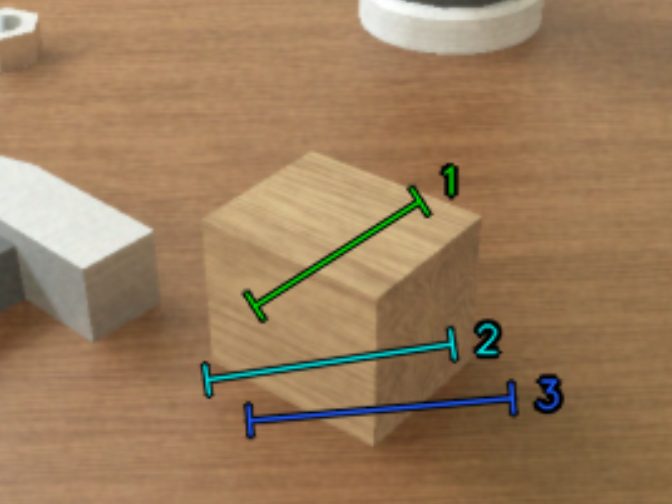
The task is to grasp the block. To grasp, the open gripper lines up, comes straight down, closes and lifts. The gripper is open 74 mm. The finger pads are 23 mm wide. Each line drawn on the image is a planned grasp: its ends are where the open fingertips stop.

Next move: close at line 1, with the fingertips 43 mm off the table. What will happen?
It's held firmly, and lifts cleanly.
